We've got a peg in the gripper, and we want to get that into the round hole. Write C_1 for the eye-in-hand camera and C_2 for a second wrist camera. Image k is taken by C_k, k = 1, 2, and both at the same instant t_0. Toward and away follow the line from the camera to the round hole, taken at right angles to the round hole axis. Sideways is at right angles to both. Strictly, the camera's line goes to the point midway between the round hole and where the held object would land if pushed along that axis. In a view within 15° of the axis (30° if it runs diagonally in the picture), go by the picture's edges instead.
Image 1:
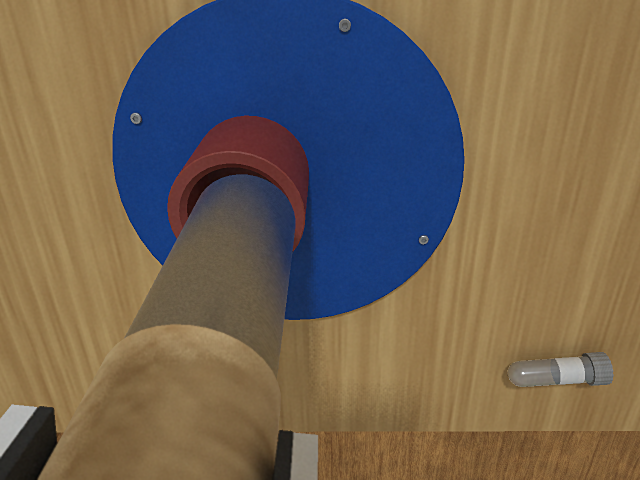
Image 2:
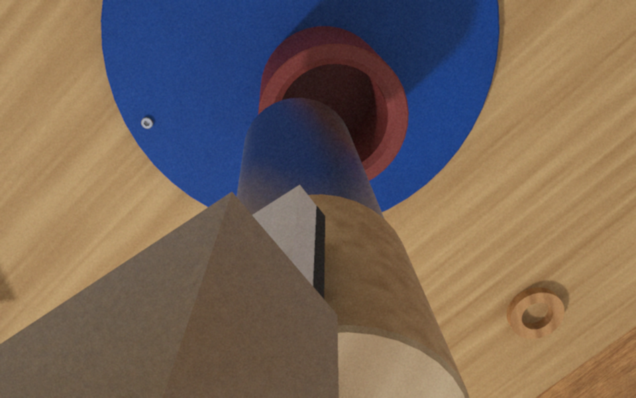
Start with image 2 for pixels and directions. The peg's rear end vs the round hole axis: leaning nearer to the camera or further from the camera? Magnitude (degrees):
0°
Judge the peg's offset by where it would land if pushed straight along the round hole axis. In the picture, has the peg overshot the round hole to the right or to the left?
It has overshot to the left.
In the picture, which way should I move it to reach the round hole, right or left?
right
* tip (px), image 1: [245, 221]
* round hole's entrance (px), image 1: [236, 217]
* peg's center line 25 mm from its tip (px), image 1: [230, 269]
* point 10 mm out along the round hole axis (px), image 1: [231, 231]
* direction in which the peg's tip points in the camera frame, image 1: [0.01, -0.49, 0.87]
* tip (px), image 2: [298, 151]
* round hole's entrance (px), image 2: [334, 121]
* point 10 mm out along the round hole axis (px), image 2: [337, 131]
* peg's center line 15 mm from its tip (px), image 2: [300, 171]
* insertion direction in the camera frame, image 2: [-0.07, -0.40, 0.91]
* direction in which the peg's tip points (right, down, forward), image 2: [-0.07, -0.40, 0.91]
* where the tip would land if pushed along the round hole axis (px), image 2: [295, 127]
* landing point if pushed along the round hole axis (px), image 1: [254, 190]
